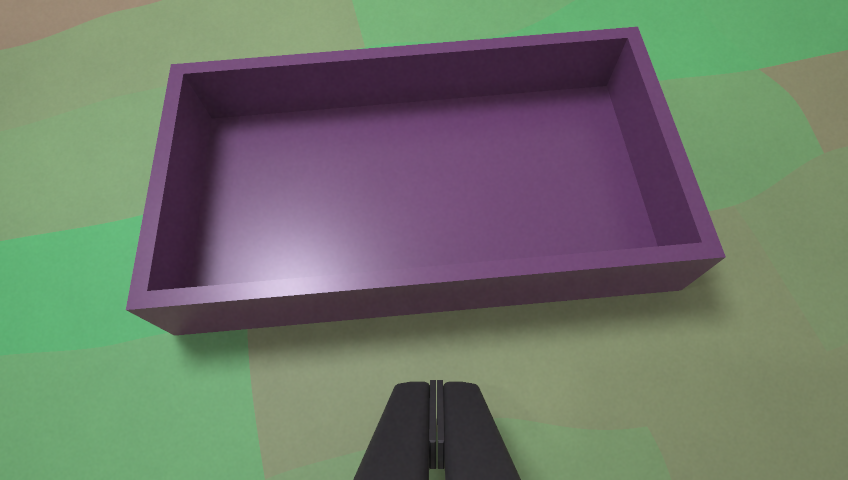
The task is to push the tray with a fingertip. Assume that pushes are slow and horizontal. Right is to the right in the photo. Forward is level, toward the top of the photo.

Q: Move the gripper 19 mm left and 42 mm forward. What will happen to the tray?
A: It slides, and turns clockwise by about 15° (seen from above).
